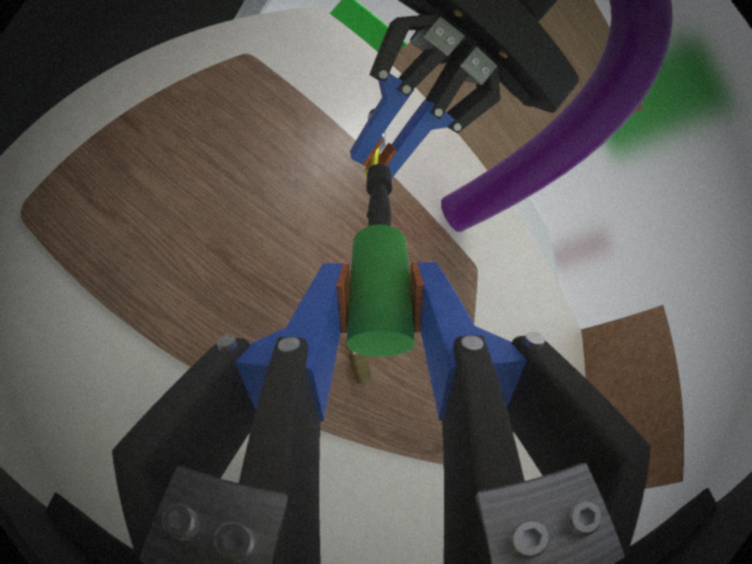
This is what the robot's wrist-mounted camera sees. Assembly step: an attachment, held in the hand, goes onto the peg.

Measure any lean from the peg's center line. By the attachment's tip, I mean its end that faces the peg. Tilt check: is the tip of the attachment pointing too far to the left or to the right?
left

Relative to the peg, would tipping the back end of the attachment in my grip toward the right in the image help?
No

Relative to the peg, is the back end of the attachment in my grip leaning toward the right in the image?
Yes

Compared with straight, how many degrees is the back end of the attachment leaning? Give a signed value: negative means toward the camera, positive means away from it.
+2°

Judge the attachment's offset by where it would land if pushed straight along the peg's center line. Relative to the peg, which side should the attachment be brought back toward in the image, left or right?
Left

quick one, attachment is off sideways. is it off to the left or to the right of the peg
to the right

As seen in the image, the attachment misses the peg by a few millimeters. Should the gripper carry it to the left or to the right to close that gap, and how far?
To the left, 4 mm

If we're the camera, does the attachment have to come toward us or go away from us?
away from us

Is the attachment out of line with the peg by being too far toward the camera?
Yes
